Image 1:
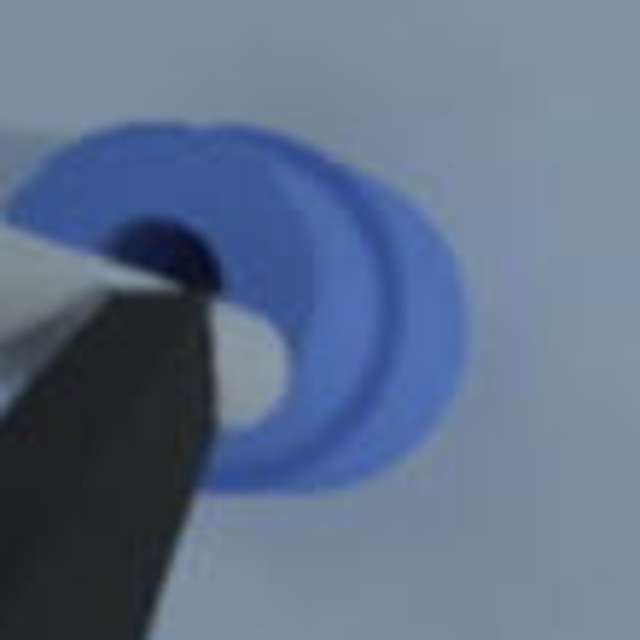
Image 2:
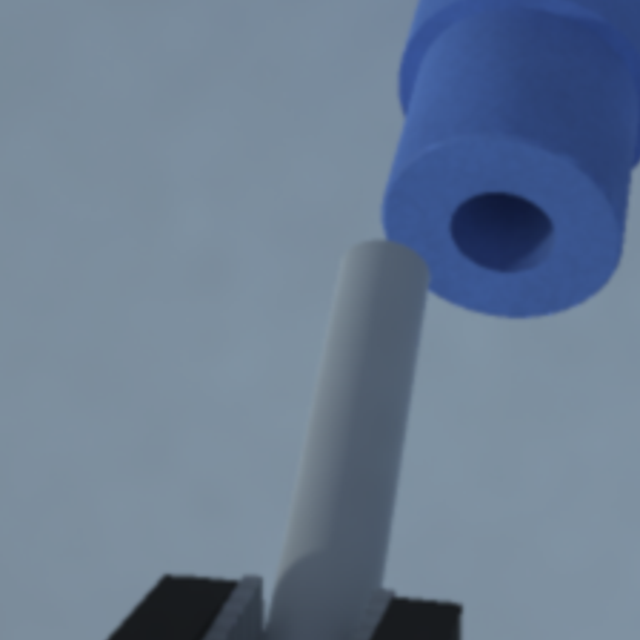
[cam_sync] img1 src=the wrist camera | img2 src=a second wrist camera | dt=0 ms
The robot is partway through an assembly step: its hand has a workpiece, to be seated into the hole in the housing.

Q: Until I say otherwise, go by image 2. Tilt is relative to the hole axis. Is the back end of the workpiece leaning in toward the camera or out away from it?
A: away

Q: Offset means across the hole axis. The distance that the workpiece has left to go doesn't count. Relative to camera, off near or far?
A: Near

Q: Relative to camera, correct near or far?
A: Far

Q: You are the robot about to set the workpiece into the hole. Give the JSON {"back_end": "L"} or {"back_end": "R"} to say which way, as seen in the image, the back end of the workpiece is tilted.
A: {"back_end": "R"}

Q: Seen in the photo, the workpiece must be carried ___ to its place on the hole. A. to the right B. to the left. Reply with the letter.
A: A
